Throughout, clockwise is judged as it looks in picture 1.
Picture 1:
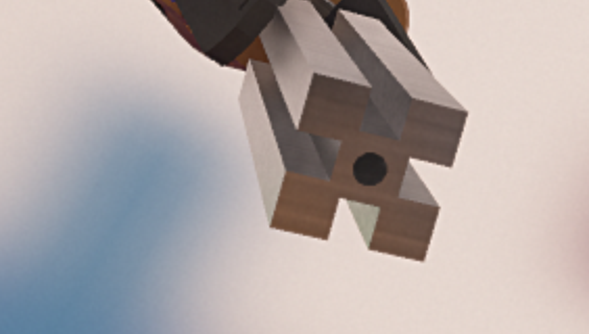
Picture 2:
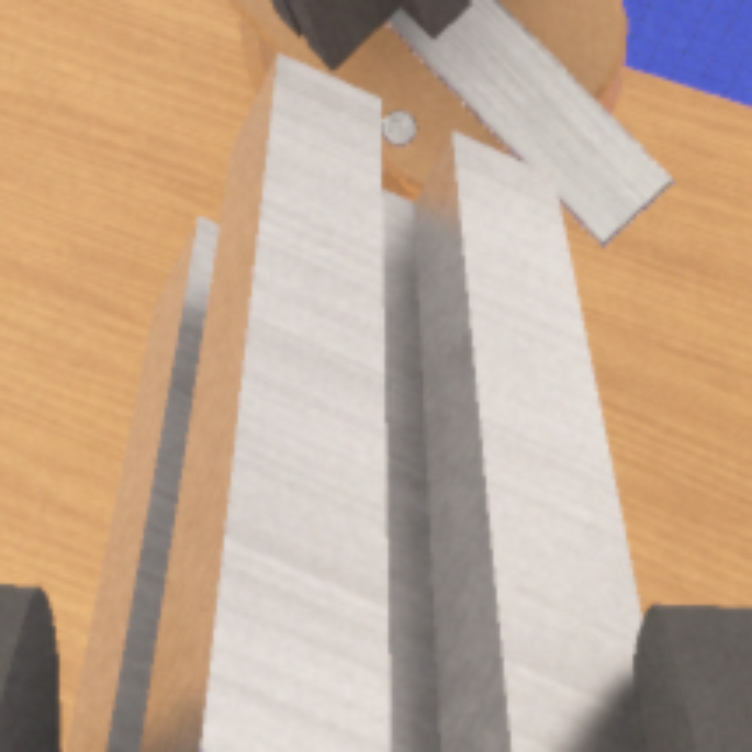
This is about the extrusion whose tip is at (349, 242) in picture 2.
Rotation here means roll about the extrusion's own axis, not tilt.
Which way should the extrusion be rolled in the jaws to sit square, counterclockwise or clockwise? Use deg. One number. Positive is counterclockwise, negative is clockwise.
-24.7

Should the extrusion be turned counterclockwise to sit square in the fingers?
No

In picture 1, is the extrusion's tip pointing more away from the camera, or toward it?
Toward
